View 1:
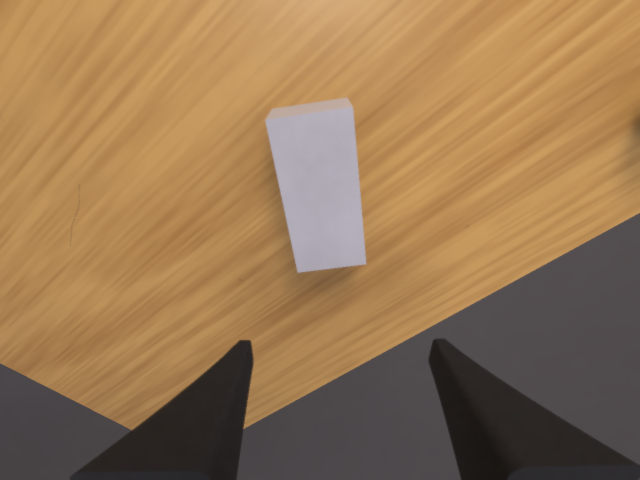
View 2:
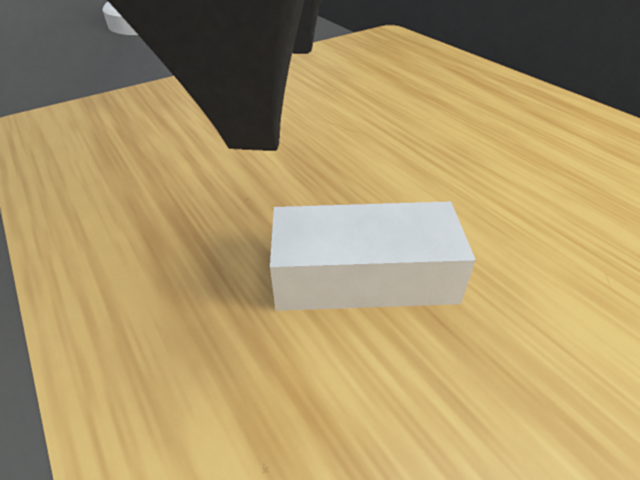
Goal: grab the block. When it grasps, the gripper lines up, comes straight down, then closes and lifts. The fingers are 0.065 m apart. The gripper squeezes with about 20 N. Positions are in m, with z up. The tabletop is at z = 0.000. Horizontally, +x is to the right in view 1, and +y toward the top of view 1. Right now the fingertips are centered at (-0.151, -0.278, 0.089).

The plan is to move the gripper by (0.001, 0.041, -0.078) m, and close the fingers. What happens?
It's held firmly, and lifts cleanly.

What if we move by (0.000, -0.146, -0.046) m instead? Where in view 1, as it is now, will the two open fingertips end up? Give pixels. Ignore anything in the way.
(283, 445) and (376, 444)

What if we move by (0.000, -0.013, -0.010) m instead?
(259, 353) and (418, 352)

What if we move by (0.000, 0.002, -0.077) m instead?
(273, 239) and (390, 239)

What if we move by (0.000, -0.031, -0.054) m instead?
(273, 312) and (392, 311)

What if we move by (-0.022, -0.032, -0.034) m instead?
(225, 341) and (356, 340)

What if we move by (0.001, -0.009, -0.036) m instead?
(268, 302) and (406, 301)

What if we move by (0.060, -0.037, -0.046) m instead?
(385, 330) and (504, 329)

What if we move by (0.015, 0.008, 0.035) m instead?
(284, 434) and (528, 431)
